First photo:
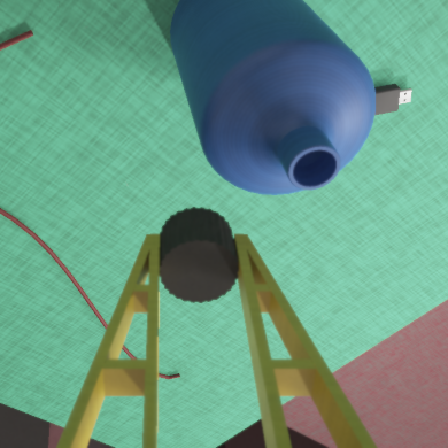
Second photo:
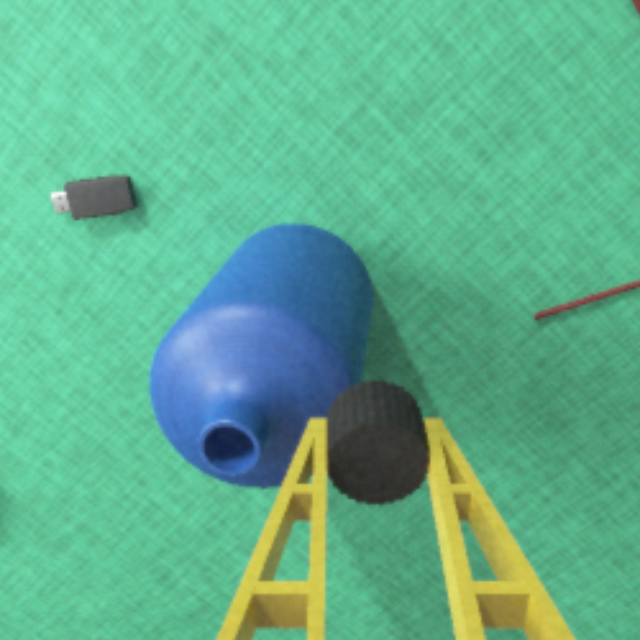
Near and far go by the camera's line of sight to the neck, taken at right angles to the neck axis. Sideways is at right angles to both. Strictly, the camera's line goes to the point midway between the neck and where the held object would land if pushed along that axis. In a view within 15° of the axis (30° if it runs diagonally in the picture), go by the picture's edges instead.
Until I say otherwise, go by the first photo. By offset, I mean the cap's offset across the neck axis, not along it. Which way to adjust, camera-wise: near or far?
Near.

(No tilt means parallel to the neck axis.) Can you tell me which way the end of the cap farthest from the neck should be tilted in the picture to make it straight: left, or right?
Right

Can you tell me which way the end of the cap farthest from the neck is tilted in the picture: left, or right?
Left

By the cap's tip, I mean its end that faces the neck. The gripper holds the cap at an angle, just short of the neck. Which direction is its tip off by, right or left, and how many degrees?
Right, 3 degrees

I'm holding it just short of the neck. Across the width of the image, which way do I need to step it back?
To the right.

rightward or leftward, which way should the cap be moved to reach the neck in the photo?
rightward

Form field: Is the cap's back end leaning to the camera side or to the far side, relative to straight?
The back end leans 8° to the camera side.

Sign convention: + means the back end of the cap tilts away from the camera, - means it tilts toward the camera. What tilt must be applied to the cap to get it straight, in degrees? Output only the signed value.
+8
